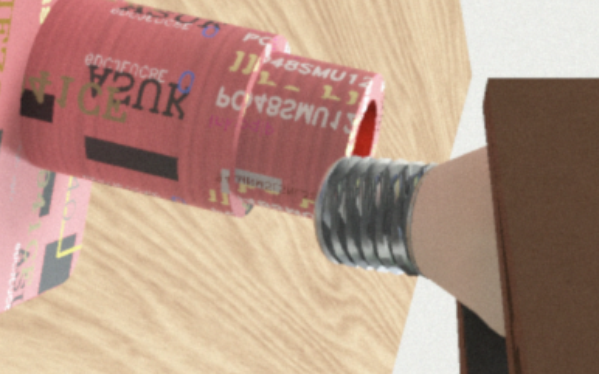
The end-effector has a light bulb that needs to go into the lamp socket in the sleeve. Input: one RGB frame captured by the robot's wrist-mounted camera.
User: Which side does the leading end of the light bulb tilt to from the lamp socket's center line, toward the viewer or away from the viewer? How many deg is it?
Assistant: 22° away
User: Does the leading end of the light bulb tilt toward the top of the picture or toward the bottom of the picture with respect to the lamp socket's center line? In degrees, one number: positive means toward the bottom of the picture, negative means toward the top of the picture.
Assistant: 6
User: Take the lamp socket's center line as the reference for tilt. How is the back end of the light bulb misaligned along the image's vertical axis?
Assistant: Tilted up
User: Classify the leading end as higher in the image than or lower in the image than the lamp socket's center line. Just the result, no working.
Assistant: Lower
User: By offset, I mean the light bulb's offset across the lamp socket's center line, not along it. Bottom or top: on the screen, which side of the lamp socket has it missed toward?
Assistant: bottom
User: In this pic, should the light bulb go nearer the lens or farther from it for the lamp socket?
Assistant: Farther
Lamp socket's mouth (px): x=362, y=150
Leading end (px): x=342, y=210
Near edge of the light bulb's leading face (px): x=312, y=206
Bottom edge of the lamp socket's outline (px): x=349, y=201
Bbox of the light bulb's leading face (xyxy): [311, 156, 370, 263]
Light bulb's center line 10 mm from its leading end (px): x=424, y=219
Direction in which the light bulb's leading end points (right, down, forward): [-0.81, -0.10, 0.58]
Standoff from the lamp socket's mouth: 4 mm
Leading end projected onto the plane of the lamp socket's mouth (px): x=309, y=202
